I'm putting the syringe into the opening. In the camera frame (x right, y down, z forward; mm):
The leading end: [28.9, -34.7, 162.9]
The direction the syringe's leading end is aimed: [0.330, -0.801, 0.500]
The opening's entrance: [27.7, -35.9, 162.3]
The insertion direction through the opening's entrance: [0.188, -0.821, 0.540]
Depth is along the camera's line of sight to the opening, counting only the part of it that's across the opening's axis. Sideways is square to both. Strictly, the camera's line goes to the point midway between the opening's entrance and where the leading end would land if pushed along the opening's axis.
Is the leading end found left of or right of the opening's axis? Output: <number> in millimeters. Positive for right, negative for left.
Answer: 1.1
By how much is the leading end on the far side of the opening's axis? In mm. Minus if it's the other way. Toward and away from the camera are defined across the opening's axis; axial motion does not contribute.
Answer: 1.2
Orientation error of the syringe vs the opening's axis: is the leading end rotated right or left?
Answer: Right
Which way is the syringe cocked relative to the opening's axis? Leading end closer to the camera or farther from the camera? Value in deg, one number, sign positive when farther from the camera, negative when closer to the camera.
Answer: -0.9
